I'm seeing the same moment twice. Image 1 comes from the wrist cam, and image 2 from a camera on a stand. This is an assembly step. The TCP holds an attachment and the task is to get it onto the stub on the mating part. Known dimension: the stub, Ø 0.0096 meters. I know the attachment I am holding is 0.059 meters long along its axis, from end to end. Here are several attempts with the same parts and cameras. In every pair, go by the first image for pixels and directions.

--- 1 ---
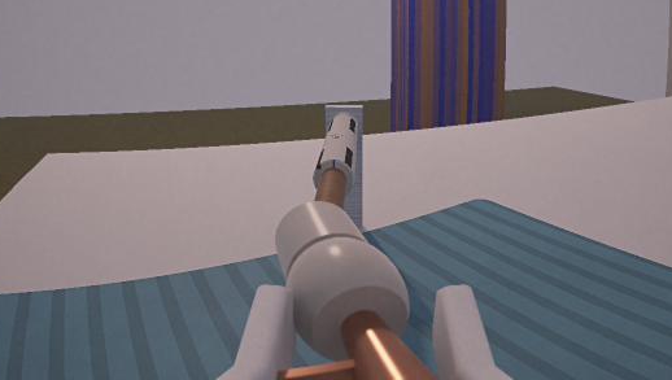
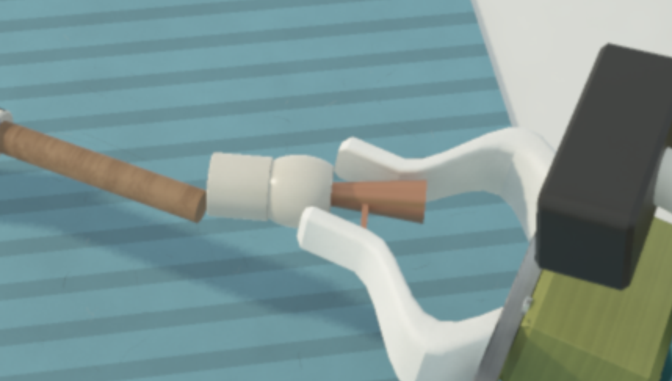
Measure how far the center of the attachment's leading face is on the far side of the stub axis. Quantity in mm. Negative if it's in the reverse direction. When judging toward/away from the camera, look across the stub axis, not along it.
-10.5

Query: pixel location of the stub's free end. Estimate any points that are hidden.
(315, 272)

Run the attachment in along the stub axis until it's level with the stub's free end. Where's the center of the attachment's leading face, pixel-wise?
(316, 232)

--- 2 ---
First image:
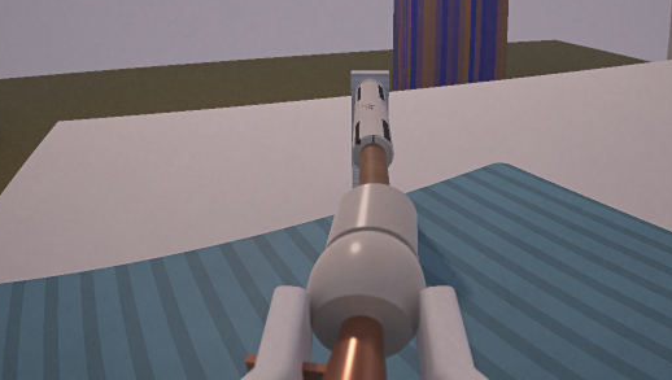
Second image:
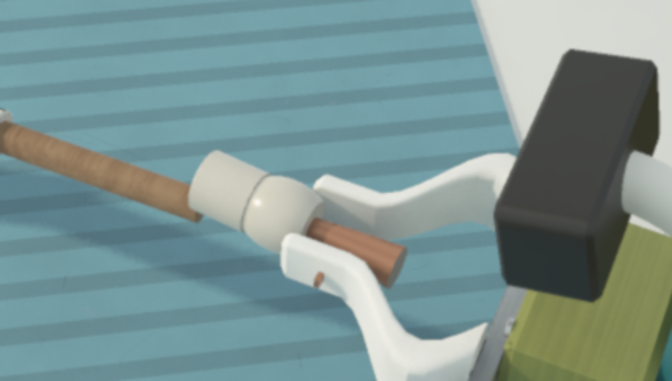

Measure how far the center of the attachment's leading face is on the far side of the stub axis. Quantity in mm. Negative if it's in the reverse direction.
-13.0

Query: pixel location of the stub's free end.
(377, 263)

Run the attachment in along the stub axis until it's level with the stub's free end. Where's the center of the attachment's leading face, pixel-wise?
(376, 215)

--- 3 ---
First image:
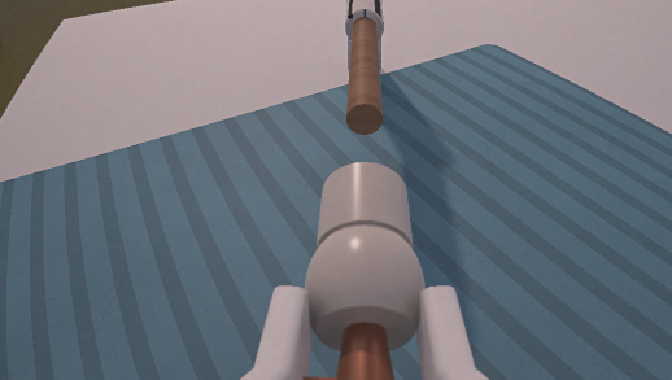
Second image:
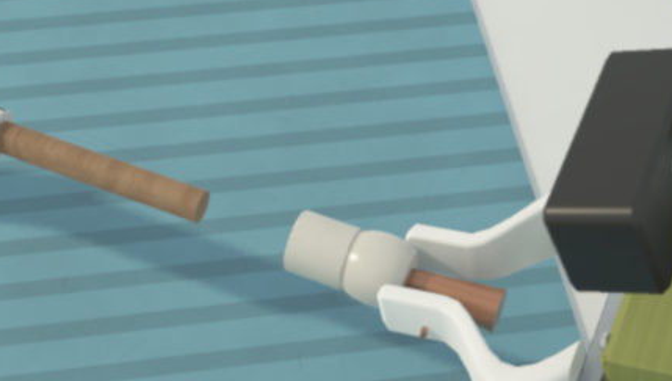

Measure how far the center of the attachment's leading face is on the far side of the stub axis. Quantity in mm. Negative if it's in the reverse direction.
0.0

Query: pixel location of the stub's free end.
(364, 119)

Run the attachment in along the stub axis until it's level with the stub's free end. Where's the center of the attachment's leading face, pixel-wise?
(364, 119)

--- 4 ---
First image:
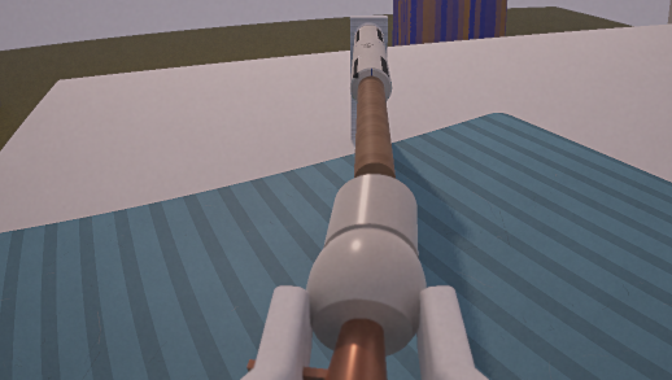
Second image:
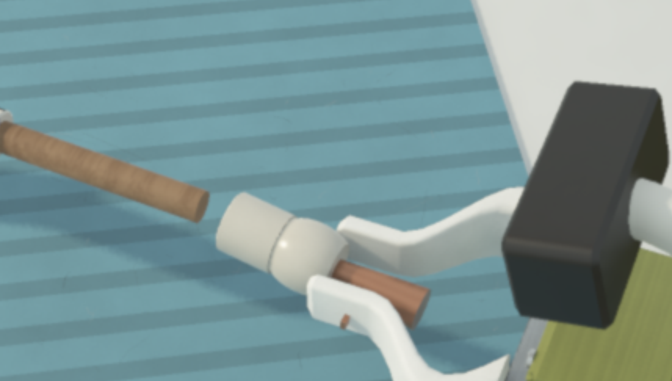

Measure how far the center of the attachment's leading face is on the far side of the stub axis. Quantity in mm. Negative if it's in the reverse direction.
1.5

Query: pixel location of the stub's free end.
(374, 180)

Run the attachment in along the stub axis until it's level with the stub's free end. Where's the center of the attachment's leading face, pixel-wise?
(374, 186)
